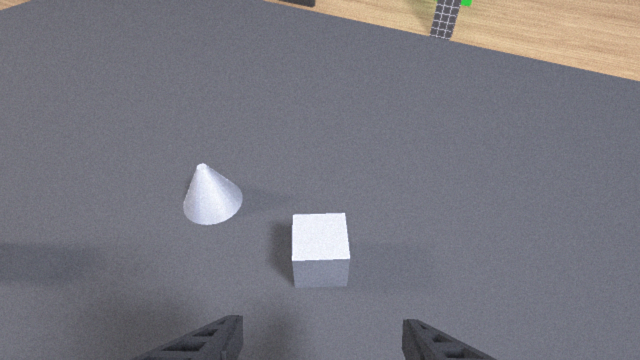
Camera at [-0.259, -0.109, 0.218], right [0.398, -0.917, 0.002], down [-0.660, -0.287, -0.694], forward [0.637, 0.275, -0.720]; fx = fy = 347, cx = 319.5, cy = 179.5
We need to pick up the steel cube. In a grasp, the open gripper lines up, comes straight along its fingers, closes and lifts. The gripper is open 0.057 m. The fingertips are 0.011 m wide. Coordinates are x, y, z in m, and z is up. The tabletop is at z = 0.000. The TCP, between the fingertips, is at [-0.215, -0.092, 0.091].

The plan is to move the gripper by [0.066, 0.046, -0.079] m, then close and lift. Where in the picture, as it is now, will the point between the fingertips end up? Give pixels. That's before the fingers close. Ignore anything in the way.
[297, 258]

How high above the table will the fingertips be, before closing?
0.012 m

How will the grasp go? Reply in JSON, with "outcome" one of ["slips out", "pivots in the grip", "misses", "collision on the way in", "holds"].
{"outcome": "collision on the way in"}
